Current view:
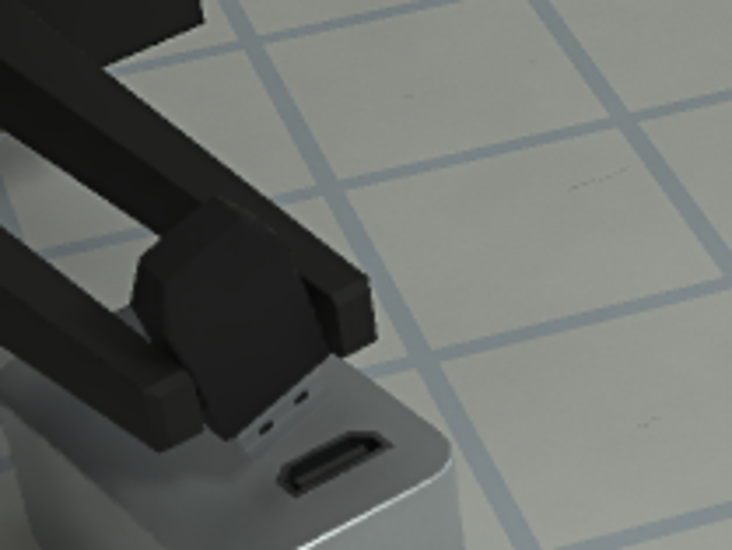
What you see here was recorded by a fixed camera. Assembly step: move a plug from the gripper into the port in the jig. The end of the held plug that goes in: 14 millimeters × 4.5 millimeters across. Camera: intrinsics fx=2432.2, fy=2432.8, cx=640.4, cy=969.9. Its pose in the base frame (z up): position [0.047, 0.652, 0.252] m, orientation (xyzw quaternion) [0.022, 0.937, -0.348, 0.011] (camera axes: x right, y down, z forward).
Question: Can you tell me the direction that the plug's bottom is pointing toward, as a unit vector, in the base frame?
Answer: [-0.15, -0.29, -0.95]
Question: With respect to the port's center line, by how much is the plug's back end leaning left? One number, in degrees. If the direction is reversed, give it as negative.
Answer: 11
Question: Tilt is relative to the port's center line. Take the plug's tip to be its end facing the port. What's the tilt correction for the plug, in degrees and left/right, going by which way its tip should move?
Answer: 11° left
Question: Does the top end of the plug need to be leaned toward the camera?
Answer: No
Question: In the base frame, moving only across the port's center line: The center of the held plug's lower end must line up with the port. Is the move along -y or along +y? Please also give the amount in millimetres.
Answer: -y, 0.8 mm
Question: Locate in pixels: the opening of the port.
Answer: x=330, y=460
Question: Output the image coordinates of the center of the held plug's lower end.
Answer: x=283, y=423
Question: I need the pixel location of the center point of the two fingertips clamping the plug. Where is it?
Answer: x=271, y=368
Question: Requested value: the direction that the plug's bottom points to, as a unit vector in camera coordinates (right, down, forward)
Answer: [0.17, 0.39, 0.90]
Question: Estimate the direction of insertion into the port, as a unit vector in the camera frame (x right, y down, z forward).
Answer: [0.04, 0.65, 0.76]
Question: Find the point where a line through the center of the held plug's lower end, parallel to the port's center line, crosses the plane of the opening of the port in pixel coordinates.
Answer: x=290, y=465
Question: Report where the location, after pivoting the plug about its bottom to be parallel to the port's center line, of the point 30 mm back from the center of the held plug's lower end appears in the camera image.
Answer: x=247, y=223
